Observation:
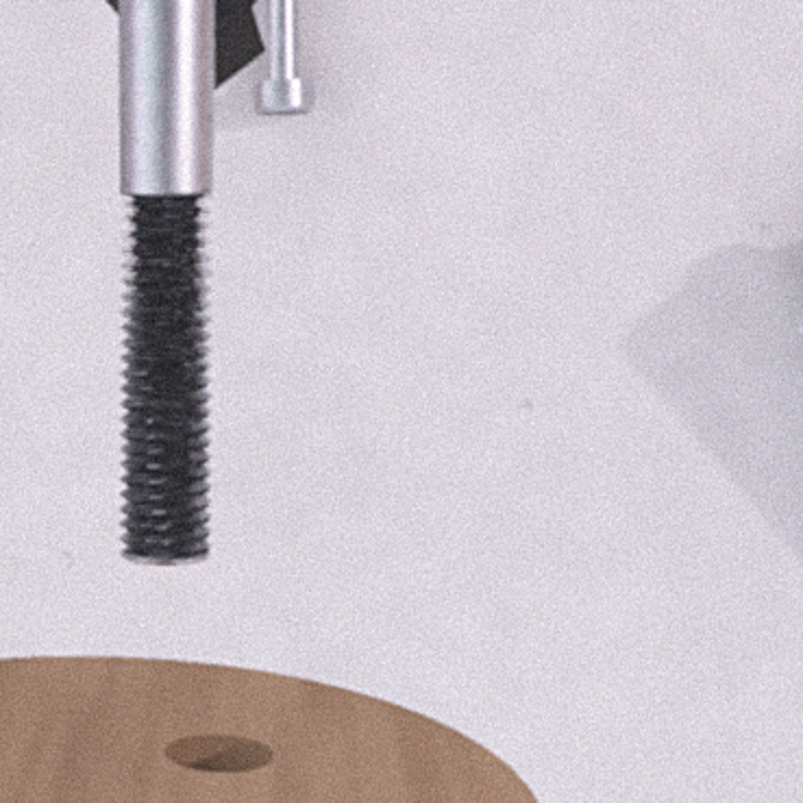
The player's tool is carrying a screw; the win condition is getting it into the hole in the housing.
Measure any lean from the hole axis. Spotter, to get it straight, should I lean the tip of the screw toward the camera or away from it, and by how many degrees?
Away from the camera, 3°
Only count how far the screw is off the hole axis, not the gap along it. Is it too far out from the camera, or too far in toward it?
Too far out from the camera, 2.7 mm.
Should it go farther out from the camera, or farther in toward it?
Farther in toward the camera, 2.7 mm.
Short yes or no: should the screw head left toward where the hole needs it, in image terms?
No
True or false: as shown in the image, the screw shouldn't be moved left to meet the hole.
True
